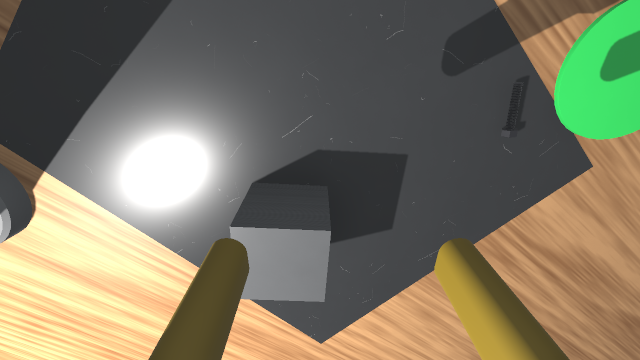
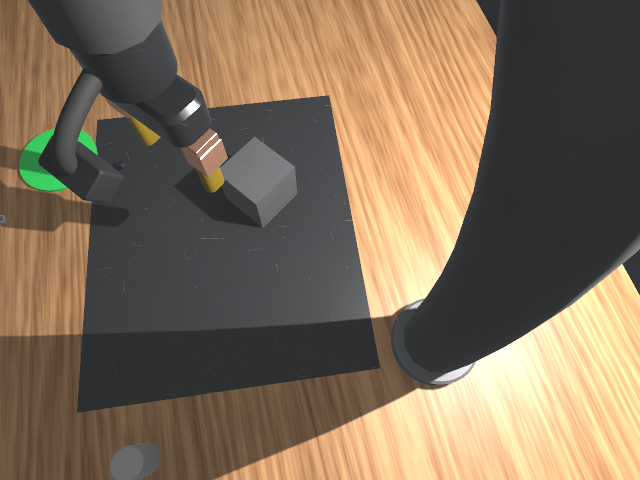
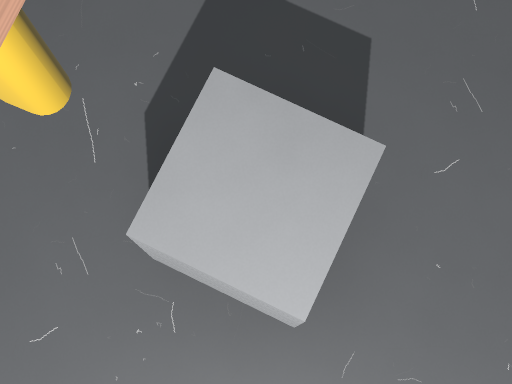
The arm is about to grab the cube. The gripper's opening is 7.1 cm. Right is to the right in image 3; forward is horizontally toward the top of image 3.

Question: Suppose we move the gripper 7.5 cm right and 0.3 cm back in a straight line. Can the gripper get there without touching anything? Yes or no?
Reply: Yes
